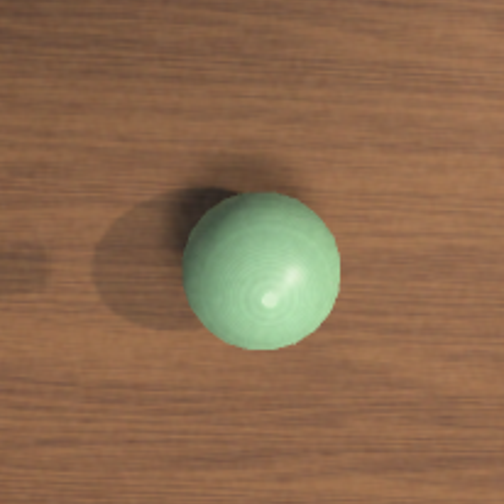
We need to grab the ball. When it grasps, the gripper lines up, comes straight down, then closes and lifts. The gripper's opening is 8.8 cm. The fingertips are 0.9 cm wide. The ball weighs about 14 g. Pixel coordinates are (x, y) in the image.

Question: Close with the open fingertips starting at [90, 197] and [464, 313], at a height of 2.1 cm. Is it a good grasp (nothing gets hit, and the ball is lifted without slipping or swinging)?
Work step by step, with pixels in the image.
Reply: Way in: clear.
The fingers overlap it by 1.5 cm from their tips.
Width at the pads: 3.4 cm
Once gripped, the pads press on it about 10° from head-on.
Weight: about 14 g
Center of mass: [260, 270], 0.5 cm horizontally from the middle of where it's gripped
The pads can hold that.
Answer: Yes.
